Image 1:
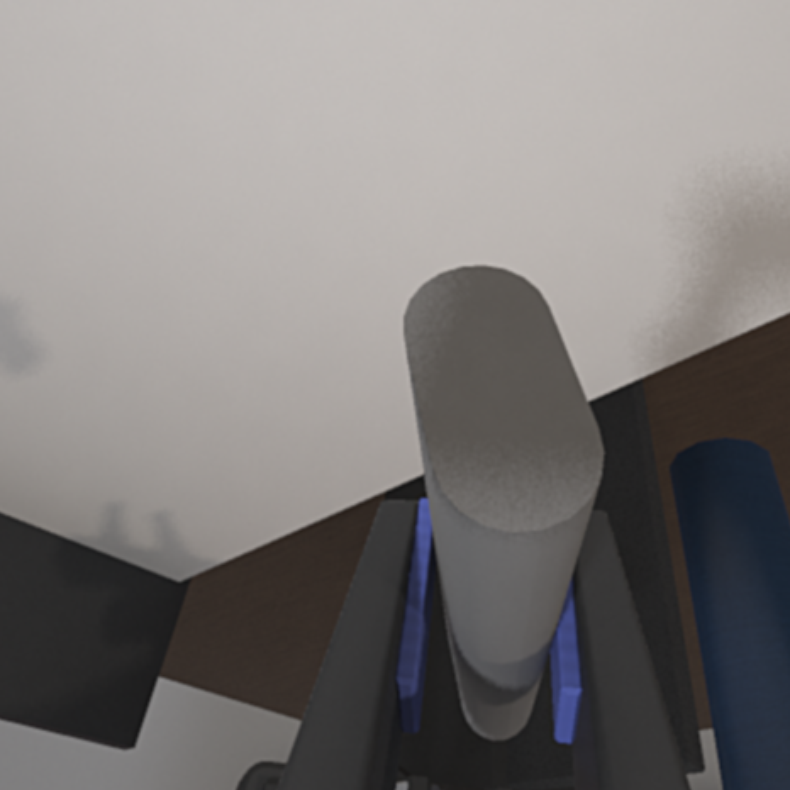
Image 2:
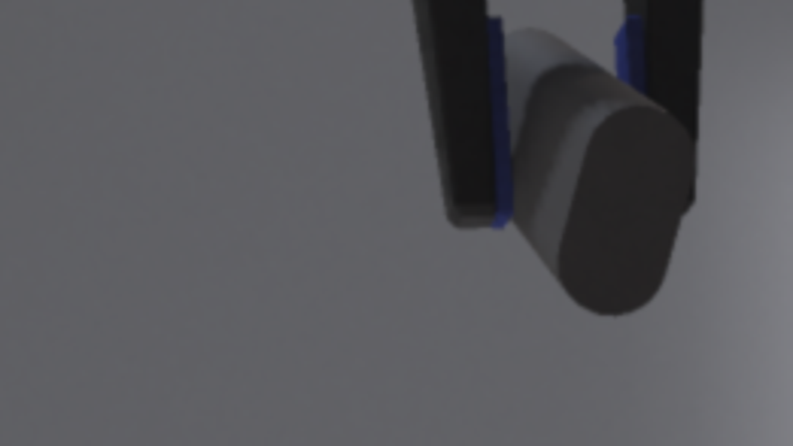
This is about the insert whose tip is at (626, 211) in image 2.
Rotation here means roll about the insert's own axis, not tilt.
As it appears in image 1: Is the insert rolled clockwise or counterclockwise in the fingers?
counterclockwise

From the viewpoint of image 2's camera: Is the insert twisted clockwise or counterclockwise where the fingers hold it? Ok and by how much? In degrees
clockwise, 16°

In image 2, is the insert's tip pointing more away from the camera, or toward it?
toward

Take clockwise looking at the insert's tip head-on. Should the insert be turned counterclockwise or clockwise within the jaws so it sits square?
counterclockwise

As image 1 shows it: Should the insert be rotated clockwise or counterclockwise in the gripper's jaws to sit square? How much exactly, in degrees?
clockwise, 16°
